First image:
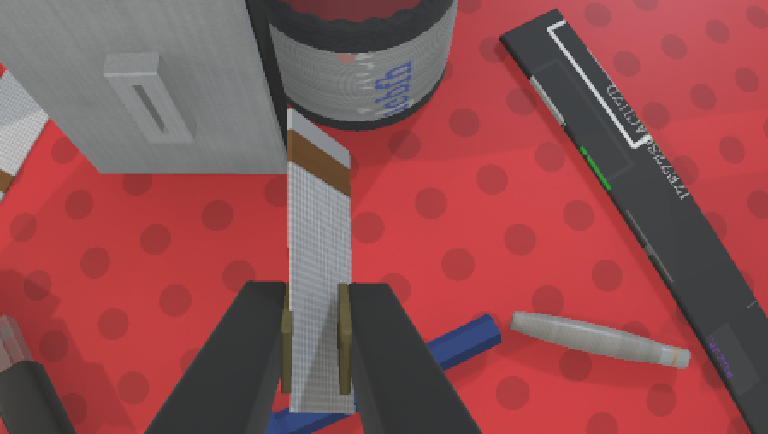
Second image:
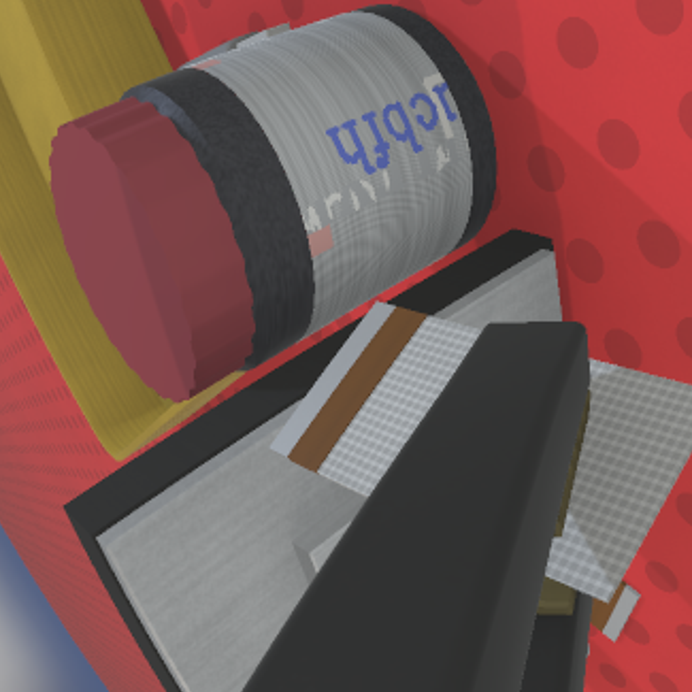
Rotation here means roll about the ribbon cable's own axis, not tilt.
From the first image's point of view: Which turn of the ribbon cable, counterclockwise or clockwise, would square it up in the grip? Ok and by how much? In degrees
Clockwise, 27°
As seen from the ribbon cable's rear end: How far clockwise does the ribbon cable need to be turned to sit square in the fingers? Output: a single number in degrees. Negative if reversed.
27
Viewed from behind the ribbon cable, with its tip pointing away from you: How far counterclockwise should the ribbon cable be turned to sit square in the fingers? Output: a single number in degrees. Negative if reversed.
-27
